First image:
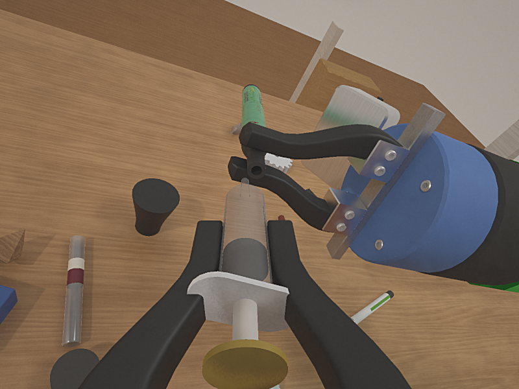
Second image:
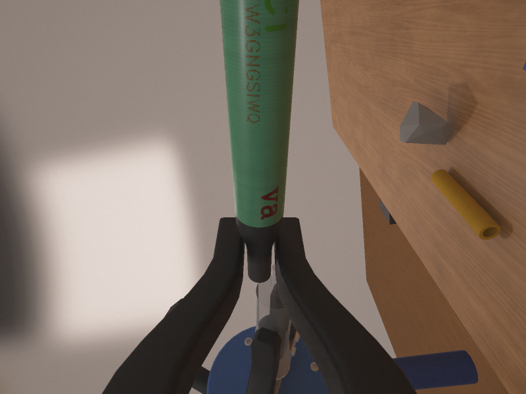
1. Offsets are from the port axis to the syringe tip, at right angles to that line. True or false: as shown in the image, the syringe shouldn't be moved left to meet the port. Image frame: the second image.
False
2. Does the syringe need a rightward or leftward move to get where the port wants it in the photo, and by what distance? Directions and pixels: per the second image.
Leftward, 5.5 mm
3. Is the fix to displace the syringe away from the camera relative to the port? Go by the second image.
No
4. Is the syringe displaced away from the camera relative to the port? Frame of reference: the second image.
Yes
